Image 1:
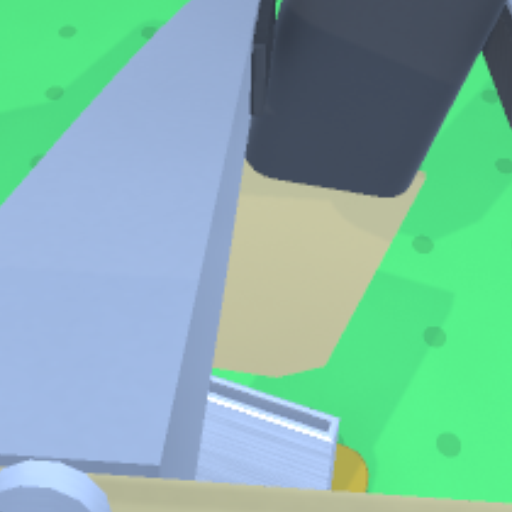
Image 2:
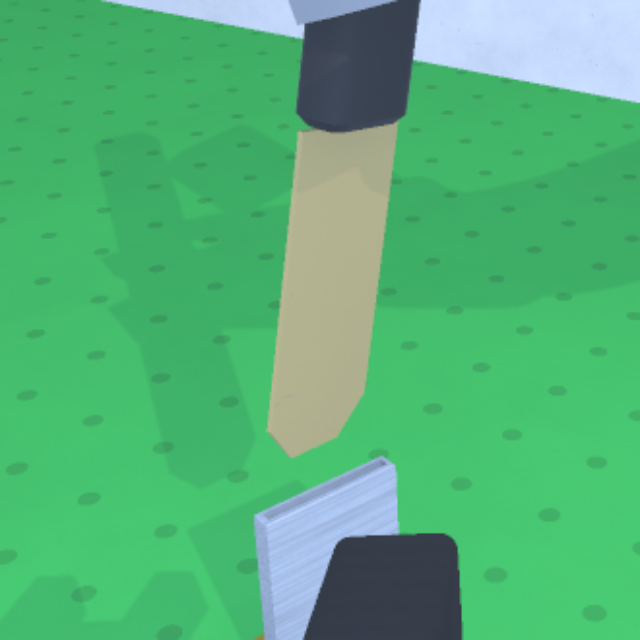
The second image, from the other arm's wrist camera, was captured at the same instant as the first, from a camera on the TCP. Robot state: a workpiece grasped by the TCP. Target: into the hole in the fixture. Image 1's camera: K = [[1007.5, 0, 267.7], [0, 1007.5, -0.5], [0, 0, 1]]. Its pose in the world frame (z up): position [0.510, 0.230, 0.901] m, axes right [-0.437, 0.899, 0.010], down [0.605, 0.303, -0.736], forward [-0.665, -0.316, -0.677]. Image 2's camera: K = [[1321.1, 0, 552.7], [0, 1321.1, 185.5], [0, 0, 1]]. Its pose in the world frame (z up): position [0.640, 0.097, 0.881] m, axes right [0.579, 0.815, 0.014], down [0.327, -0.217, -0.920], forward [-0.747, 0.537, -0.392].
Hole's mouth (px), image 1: (256, 402)
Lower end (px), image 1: (240, 370)
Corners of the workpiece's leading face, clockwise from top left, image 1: (203, 363), (276, 374), (276, 377), (203, 366)
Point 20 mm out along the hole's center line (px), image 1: (256, 348)
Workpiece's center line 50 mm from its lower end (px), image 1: (298, 225)
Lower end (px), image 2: (313, 447)
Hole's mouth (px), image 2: (326, 488)
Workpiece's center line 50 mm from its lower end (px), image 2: (340, 210)
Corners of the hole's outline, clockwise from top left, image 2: (262, 514), (380, 459), (387, 463), (268, 519)
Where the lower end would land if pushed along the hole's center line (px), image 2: (316, 495)
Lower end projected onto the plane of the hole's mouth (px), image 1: (240, 400)
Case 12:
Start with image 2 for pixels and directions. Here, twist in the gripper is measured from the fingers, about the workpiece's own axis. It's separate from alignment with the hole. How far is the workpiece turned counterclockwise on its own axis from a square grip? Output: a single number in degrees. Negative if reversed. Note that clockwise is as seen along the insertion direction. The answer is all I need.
0
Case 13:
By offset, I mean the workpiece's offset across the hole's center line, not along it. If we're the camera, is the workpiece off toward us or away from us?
toward us
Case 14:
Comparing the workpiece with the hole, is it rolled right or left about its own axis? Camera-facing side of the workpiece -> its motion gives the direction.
Right
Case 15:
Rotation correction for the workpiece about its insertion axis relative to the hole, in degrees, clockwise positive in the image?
+15
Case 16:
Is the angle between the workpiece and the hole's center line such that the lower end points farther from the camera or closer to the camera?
Closer
